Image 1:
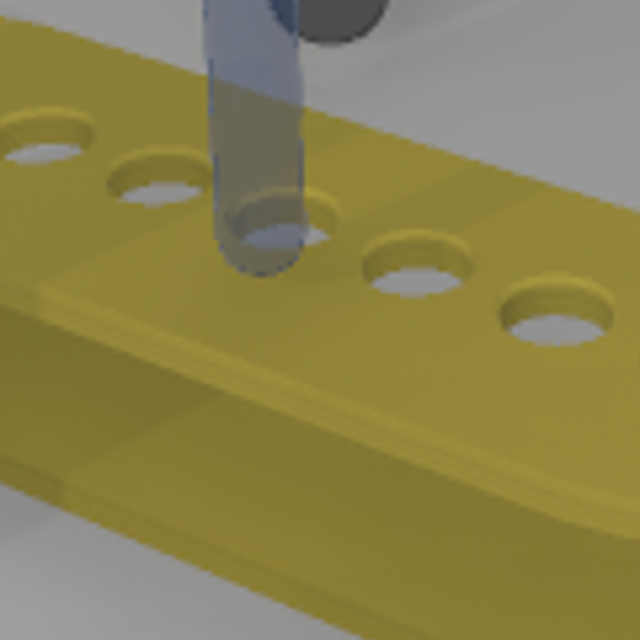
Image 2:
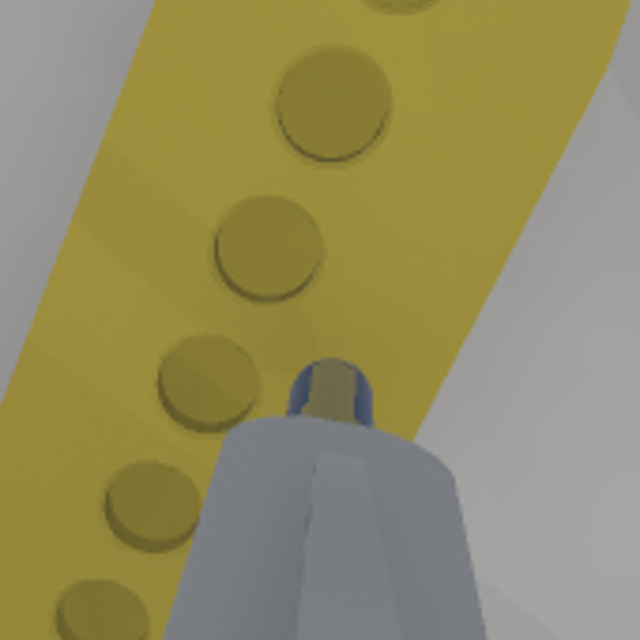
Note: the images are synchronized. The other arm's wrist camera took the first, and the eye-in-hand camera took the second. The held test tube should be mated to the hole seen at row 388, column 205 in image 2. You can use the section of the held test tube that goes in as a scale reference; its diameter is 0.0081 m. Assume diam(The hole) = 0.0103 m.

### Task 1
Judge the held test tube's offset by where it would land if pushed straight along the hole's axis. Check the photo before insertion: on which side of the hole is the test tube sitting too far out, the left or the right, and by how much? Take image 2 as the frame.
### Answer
The right, 12 mm
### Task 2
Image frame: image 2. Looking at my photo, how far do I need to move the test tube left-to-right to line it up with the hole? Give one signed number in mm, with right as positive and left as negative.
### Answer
-12 mm
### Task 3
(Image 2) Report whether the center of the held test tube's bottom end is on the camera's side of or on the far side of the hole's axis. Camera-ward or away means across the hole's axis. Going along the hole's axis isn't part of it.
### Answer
Camera's side
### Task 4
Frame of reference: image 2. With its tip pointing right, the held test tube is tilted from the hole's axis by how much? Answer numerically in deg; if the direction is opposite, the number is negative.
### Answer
0
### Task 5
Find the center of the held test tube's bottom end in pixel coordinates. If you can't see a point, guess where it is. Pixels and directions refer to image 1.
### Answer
[262, 269]
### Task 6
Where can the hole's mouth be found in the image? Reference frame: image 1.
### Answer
[284, 216]
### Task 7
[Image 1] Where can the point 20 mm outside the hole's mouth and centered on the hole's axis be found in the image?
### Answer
[276, 30]
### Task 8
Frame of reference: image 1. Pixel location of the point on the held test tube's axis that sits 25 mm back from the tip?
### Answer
[251, 23]
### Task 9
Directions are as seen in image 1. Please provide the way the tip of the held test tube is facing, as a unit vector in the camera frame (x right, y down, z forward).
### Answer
[-0.01, 0.90, 0.44]
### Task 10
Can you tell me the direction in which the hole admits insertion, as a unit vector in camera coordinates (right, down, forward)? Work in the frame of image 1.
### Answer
[-0.01, 0.90, 0.44]
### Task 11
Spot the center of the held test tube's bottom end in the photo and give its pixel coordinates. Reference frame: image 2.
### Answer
[331, 388]
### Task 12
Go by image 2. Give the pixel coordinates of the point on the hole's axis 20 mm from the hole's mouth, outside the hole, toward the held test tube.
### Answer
[180, 457]
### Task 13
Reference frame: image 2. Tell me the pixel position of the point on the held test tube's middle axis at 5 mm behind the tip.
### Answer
[330, 404]
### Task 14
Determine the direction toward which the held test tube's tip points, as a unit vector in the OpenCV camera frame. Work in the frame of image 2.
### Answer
[0.10, -0.35, 0.93]
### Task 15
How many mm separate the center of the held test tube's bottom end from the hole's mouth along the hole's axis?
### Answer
2 mm
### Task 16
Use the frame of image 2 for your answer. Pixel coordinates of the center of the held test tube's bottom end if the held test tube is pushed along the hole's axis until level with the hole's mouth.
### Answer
[332, 381]
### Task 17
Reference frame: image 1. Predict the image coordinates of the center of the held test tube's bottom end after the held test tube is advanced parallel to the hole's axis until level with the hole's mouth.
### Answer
[263, 289]
